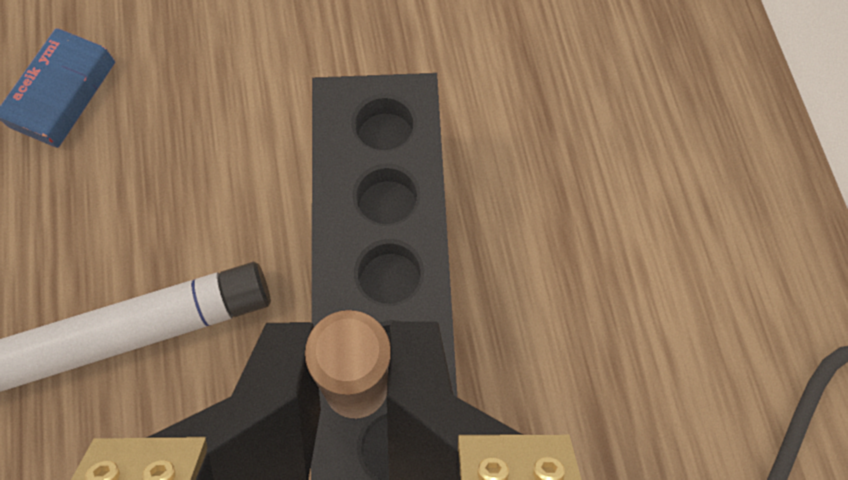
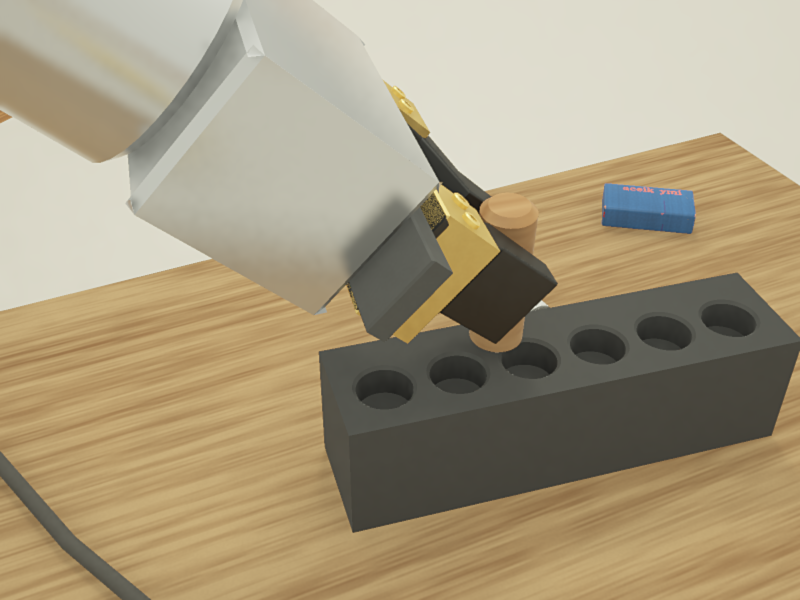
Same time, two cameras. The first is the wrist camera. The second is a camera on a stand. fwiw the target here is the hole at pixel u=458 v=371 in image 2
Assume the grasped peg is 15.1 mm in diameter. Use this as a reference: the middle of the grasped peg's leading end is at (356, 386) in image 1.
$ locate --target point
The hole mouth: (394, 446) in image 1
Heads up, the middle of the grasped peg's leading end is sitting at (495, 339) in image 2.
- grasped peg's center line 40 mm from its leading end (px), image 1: (349, 356)
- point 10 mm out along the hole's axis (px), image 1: (393, 444)
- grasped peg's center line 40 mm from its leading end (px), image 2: (507, 225)
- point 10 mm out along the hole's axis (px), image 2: (459, 344)
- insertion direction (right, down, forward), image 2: [0.00, 0.79, 0.61]
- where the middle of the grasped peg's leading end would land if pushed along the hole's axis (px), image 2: (494, 343)
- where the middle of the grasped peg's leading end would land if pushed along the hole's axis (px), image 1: (356, 387)

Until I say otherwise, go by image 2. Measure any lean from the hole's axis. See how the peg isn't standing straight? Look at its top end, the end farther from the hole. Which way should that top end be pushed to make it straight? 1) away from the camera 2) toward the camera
1

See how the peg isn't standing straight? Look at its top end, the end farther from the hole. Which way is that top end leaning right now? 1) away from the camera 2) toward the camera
2

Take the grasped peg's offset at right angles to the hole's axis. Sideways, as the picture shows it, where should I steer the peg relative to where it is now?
Further left

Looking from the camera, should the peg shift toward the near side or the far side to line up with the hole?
Near side

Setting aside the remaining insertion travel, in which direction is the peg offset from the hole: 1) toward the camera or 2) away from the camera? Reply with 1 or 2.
2

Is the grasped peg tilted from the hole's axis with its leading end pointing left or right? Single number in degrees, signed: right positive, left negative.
-1

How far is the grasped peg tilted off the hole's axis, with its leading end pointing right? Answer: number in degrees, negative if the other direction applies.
-1

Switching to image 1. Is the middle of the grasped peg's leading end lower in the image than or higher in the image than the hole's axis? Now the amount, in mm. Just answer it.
higher, 14 mm

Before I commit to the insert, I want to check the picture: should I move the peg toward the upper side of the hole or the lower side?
Move it toward the lower side in the picture.

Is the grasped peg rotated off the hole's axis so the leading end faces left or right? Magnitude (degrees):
left, 3°

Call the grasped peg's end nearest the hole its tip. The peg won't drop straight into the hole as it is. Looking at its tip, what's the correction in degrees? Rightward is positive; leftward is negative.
+3°
